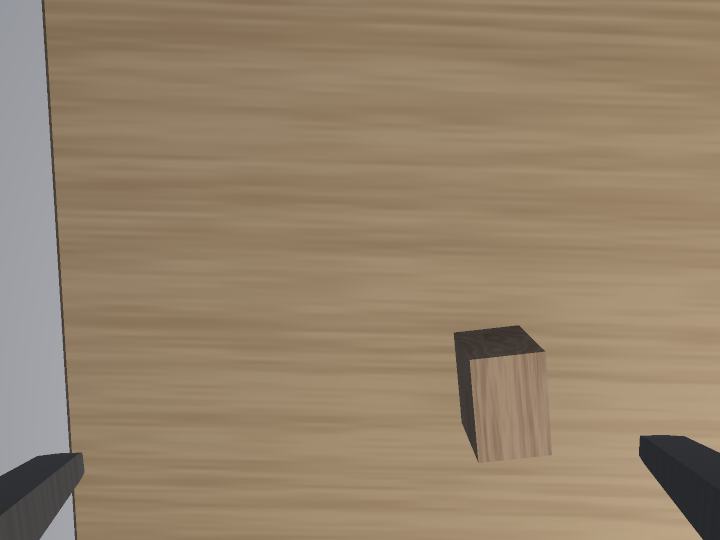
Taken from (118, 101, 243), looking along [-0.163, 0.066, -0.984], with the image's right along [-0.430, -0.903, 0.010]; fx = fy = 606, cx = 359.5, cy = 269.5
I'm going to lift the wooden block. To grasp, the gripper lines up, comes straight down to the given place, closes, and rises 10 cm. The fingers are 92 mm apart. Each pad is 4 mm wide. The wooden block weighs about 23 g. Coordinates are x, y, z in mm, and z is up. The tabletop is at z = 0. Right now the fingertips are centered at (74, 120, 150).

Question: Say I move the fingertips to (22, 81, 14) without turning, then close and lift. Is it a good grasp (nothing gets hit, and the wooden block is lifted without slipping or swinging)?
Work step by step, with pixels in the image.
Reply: Open fingertips: (386, 364) and (619, 357)
Their height above the table: 14 mm
Way in: clear.
The fingers overlap it by 21 mm from their tips.
Width at the pads: 26 mm
Once gripped, the pads press on it head-on.
Weight: about 23 g
Center of mass: (499, 390), 11 mm horizontally from the middle of where it's gripped
The pads can hold that.
Answer: Yes
